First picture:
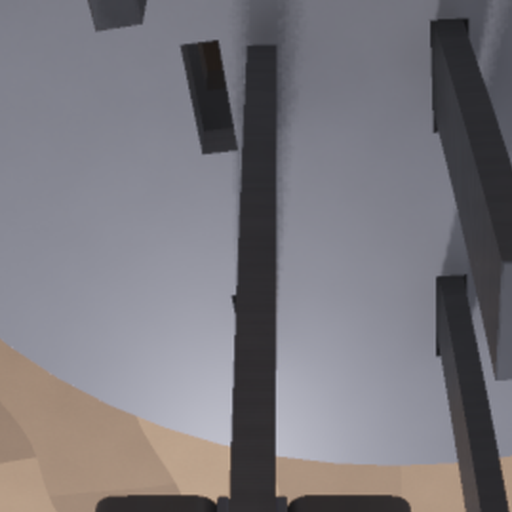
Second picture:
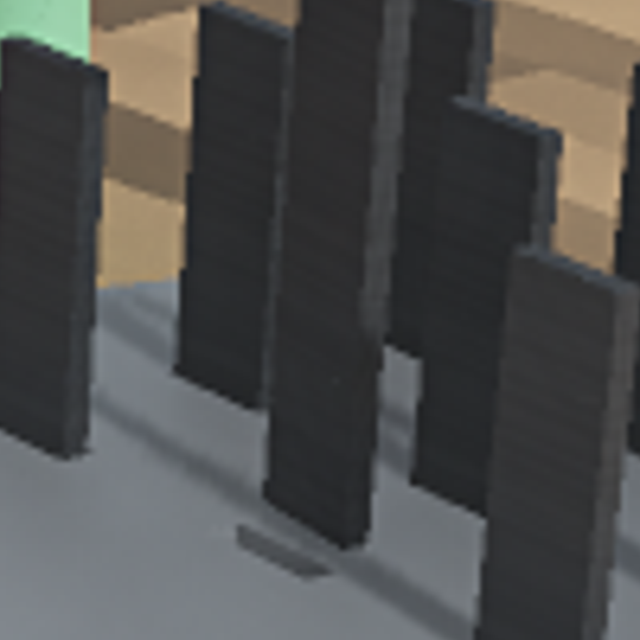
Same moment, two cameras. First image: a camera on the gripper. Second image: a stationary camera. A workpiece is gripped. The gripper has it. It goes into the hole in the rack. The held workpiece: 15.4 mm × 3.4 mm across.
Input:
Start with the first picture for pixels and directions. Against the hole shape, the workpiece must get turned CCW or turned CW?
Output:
CCW
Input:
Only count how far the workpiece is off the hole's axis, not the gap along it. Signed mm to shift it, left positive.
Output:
6 mm
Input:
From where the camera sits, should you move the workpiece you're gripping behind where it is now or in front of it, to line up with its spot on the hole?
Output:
Behind
